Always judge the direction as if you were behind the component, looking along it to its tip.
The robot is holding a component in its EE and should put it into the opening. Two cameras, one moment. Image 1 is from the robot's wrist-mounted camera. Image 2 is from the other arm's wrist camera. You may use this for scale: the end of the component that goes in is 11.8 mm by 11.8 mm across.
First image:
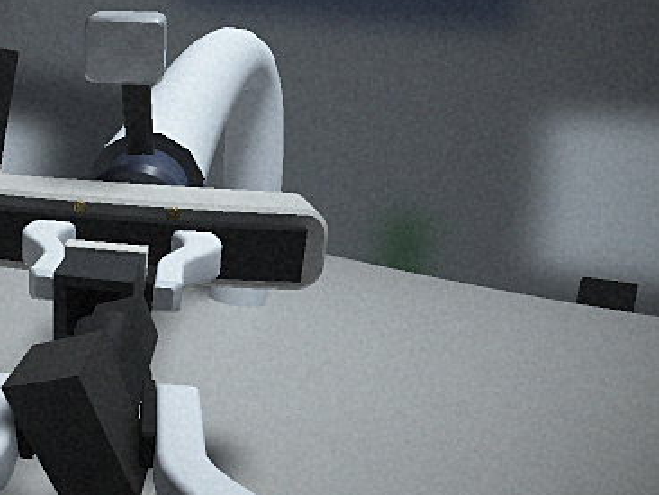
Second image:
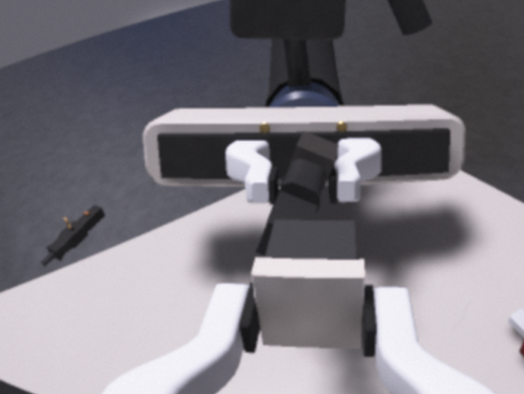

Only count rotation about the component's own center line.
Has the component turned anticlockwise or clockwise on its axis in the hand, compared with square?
Anticlockwise
